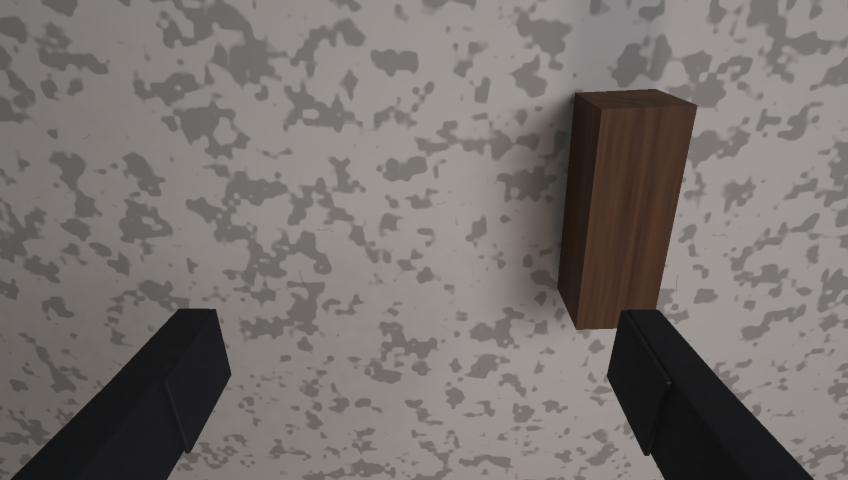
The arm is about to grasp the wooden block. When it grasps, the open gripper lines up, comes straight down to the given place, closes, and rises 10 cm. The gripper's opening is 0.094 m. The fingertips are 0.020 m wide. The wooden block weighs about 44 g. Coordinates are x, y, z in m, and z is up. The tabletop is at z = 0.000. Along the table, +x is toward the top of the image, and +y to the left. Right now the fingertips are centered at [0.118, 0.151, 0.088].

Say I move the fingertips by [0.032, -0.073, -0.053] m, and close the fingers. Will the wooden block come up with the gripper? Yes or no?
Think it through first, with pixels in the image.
Open fingertips: [503, 151] and [808, 151]
Their height above the table: 0.035 m
Way in: clear.
Between the pads: nothing. They close 0.005 m short of it.
Answer: No

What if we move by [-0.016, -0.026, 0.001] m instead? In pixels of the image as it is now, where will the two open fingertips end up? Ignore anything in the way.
[336, 394] and [704, 396]

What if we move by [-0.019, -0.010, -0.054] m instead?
[318, 287] and [578, 288]

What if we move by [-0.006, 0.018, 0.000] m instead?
[158, 362] and [536, 363]
